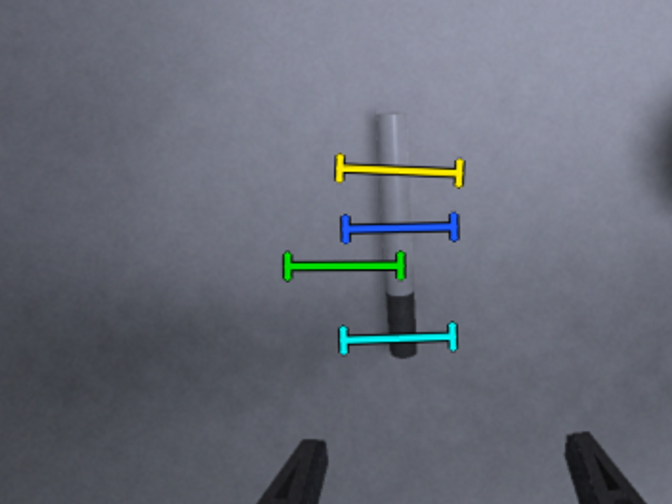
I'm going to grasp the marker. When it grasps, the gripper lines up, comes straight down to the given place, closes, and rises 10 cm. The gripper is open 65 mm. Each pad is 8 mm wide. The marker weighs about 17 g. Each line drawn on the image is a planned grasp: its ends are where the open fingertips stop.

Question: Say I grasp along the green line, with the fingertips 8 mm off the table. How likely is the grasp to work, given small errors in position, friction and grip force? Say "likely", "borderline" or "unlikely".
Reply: unlikely
